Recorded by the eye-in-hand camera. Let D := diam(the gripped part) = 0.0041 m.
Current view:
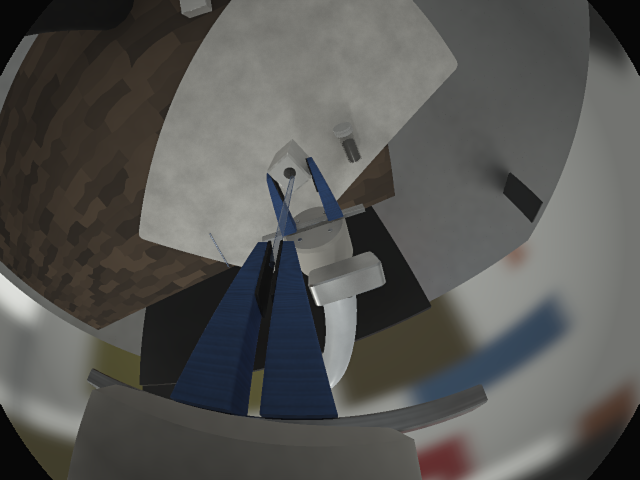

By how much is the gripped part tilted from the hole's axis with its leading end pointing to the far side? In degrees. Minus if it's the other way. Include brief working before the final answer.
Leading end at [292, 177]
50 mm back along its center line: [286, 201]
If it were straight, that would be at [288, 204]
The difference has a component of 2.4 px to the near side
At about 1.37 px/mm, that's 2.4 / 1.37 = 1.8 mm
Its rear end leans asin(1.8 / 50) = 2° that way, so its leading end points to the far side
Final answer: +2
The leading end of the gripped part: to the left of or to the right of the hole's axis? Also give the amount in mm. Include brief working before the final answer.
Leading end at [292, 177], hole at [289, 173]
Gap along the axis ≈ 6.6 mm
Pushed straight in, it lands at [292, 175]
Its miss has a component of 3.5 px right
Scale that way ≈ 1.14 px/mm
Offset = 3.5 / 1.14 = 3.1 mm
Final answer: right, 3.1 mm
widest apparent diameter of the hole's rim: 12 px
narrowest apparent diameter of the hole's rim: 12 px
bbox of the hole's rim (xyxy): [283, 167, 295, 179]
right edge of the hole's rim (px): [295, 174]
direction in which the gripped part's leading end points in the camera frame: [-0.04, -0.56, 0.83]
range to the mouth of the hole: 19.8 cm
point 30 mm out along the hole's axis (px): [287, 186]
